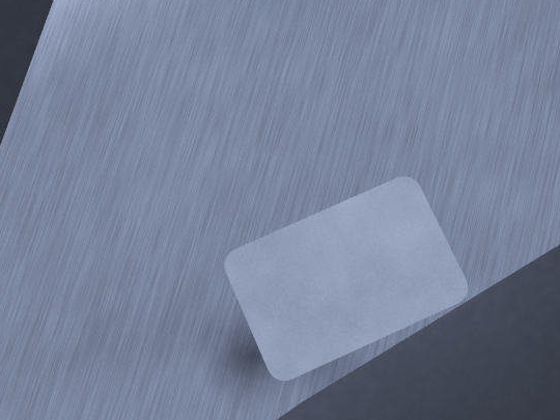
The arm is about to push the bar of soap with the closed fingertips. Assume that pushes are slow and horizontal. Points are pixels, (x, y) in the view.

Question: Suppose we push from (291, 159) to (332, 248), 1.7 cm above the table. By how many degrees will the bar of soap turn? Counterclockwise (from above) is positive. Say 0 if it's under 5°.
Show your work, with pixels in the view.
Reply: In the view, it goes mostly down.
The center of mass is at (342, 278).
The push's line passes through the center of mass.
Pushing down, through the center of mass, slides it with almost no turn.
Answer: 0
